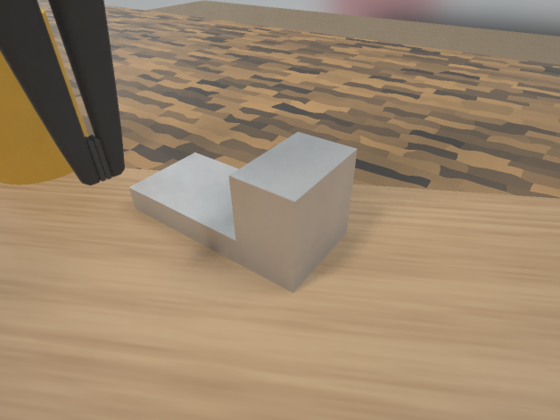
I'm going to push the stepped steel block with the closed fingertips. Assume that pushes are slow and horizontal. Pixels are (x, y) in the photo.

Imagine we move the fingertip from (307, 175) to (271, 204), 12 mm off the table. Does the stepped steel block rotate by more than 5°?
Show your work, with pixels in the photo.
In the photo, it goes mostly left.
The center of mass is at (257, 204). Projected to the push's height, it's at (257, 213).
The push's line passes through the center of mass.
Pushing left, through the center of mass, slides it with almost no turn.
Answer: No.
